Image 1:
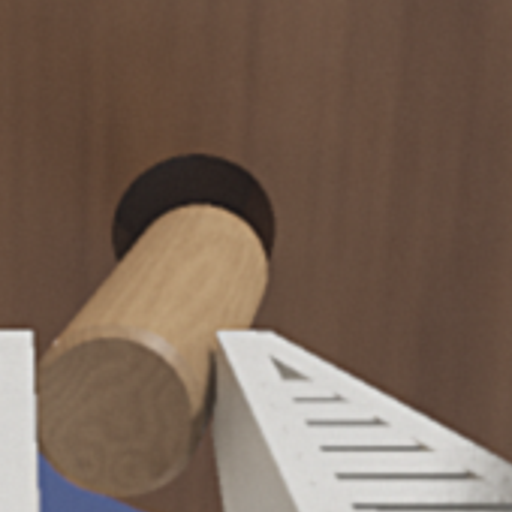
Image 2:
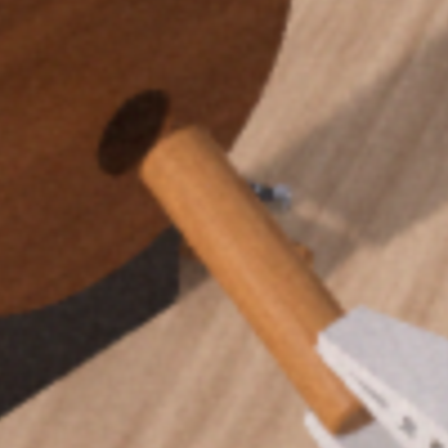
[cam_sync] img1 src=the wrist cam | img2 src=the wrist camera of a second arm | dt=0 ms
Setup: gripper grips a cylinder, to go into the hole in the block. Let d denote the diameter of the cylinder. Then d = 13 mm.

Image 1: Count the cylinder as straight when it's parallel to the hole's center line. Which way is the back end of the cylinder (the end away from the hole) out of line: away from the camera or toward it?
Toward it

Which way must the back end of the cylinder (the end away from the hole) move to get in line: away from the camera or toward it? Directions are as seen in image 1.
Away from the camera

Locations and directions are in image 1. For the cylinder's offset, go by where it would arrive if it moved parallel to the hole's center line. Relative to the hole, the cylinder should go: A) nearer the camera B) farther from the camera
A

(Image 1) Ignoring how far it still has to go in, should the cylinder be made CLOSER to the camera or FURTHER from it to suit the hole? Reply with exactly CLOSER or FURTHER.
CLOSER

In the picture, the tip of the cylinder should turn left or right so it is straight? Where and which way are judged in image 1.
left

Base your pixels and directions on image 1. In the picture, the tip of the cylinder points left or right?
right

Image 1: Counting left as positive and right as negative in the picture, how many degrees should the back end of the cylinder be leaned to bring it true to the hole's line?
-9°
